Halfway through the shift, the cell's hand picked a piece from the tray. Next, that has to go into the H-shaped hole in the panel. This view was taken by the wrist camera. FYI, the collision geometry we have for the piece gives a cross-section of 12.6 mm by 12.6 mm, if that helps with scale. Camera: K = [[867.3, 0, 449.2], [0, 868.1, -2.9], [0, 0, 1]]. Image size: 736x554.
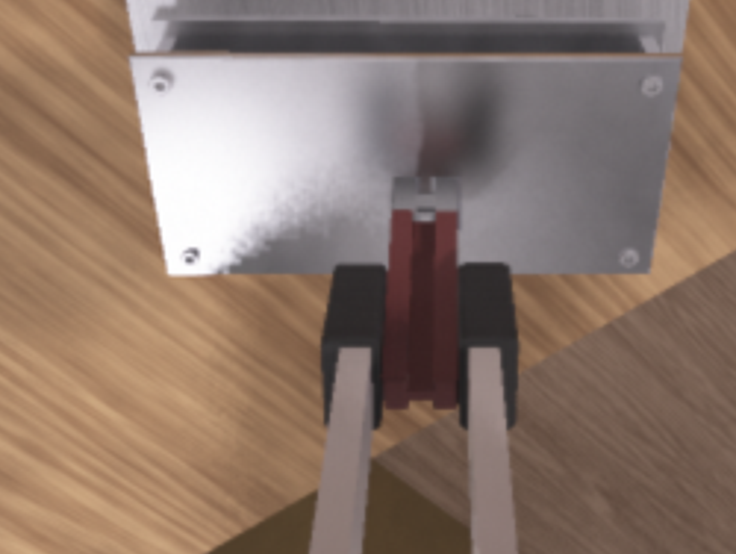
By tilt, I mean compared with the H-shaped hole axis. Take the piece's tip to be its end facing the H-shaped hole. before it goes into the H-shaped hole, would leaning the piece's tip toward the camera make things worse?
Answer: yes

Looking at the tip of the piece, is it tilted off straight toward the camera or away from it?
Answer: Toward
